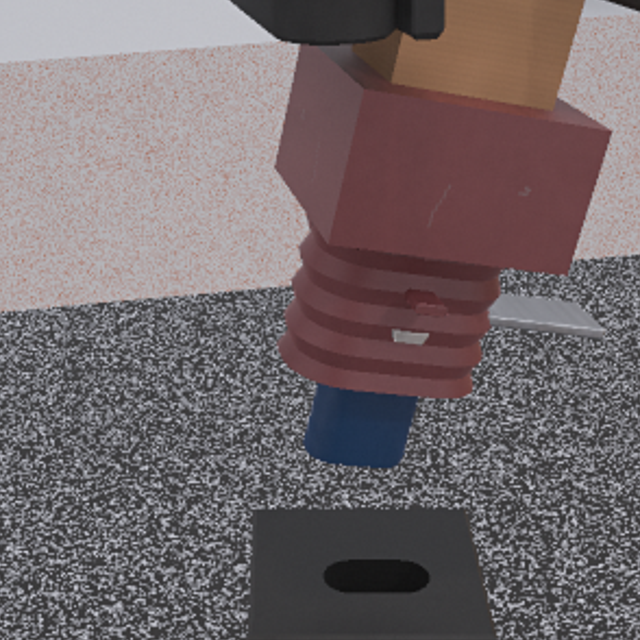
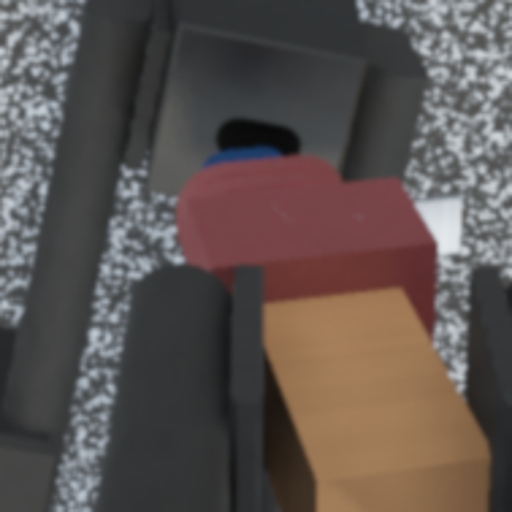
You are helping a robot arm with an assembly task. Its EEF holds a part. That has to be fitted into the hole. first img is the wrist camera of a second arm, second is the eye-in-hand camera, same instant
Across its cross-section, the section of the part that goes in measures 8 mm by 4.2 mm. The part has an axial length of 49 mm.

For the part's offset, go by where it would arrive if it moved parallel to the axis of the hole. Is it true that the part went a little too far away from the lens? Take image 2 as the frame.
No
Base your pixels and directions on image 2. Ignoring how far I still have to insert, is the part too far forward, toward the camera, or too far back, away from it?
It's too far forward.
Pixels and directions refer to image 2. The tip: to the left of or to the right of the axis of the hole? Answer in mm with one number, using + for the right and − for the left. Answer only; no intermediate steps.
-1.6
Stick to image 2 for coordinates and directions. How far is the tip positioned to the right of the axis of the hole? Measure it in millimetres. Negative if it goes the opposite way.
-1.6
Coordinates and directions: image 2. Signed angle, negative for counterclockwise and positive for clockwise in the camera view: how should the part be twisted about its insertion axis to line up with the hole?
12°
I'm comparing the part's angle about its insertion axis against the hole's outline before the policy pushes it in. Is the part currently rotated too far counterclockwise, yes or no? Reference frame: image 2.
Yes.
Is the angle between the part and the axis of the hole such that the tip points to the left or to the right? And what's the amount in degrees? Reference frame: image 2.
Left, 12°
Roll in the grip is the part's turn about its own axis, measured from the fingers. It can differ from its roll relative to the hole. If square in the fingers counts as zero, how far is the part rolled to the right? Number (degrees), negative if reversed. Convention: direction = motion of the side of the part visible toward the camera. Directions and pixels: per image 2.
0
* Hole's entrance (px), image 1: [376, 576]
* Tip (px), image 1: [352, 453]
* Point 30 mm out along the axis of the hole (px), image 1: [390, 215]
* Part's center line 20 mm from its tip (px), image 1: [415, 209]
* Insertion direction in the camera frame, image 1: [0.00, 0.90, 0.44]
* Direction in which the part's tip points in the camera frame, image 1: [-0.20, 0.90, 0.40]
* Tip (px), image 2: [242, 169]
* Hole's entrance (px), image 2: [258, 142]
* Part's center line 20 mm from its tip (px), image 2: [294, 286]
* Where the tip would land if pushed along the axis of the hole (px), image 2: [242, 120]
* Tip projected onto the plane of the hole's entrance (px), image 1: [349, 562]
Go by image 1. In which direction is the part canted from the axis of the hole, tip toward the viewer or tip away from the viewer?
Toward
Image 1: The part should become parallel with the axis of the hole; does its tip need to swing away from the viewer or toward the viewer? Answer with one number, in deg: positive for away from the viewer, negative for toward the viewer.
3
